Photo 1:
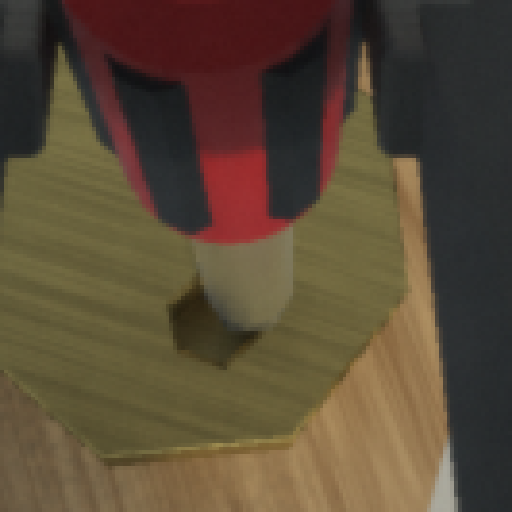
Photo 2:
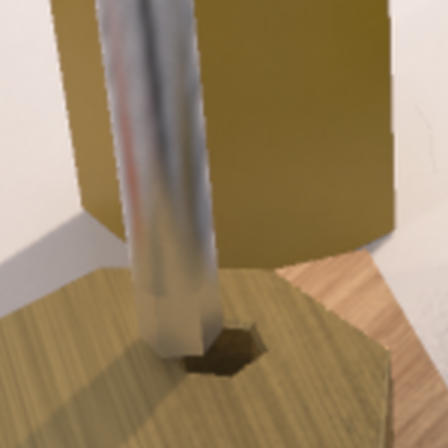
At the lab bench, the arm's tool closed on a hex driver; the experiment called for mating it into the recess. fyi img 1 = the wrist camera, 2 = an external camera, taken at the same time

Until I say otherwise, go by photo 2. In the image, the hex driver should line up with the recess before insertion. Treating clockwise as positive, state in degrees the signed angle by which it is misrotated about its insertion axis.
-17°
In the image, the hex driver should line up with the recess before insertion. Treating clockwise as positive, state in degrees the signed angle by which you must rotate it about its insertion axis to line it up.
+17°
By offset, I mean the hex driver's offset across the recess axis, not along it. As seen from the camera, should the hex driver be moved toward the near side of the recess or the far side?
near
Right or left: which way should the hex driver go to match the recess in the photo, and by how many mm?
Right, 4.2 mm
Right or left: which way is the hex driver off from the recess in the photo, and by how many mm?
Left, 4.2 mm
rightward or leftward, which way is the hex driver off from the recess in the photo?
leftward
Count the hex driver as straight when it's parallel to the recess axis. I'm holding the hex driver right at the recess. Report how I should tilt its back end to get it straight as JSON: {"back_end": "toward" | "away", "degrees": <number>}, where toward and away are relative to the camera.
{"back_end": "away", "degrees": 2}
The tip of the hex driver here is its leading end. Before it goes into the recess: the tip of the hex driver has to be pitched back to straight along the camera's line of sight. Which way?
Toward the lens
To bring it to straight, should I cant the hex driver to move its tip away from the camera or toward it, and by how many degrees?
Tip toward the camera, 2°
